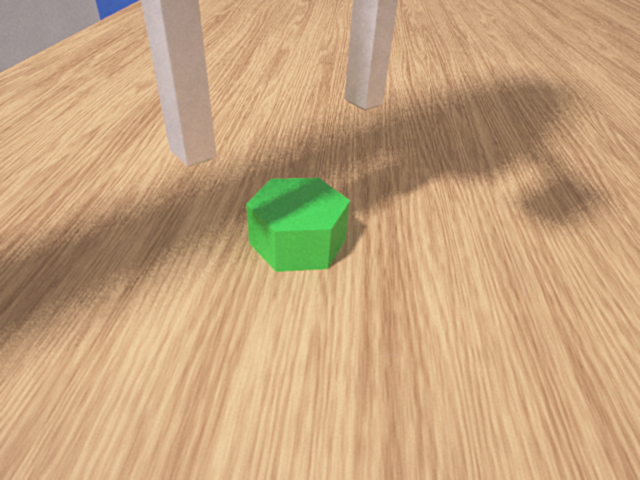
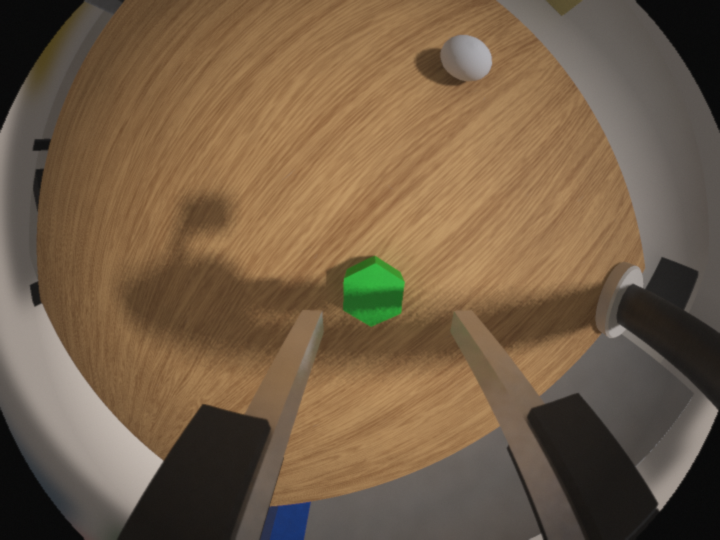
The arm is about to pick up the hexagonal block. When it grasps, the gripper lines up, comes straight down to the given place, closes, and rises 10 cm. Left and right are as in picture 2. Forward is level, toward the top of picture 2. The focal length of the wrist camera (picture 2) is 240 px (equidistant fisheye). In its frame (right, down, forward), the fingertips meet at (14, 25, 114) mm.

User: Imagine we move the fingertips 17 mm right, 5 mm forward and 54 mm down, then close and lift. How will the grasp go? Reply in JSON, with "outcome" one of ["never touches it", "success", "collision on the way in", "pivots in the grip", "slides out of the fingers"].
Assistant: {"outcome": "collision on the way in"}

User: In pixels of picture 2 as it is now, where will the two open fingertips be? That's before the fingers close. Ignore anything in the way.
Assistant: (361, 277) and (450, 278)

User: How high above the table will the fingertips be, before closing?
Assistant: 4 mm

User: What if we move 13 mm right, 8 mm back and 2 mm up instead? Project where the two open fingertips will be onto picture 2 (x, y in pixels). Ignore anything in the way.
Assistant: (349, 336) and (472, 333)

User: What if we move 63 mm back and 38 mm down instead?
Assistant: (338, 369) and (422, 369)
